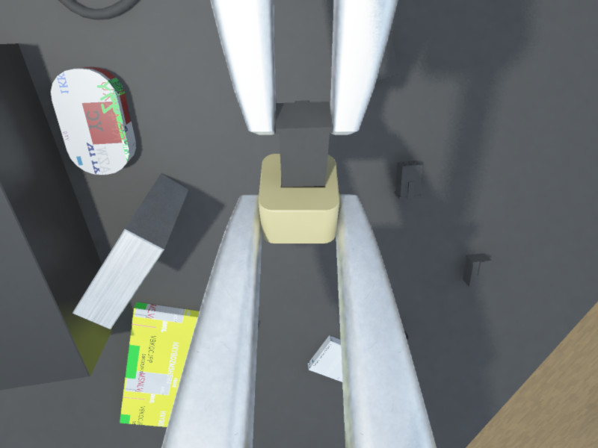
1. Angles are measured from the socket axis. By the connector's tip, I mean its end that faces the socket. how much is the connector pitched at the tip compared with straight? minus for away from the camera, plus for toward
-5°

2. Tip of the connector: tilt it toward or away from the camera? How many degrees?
Toward, 5°
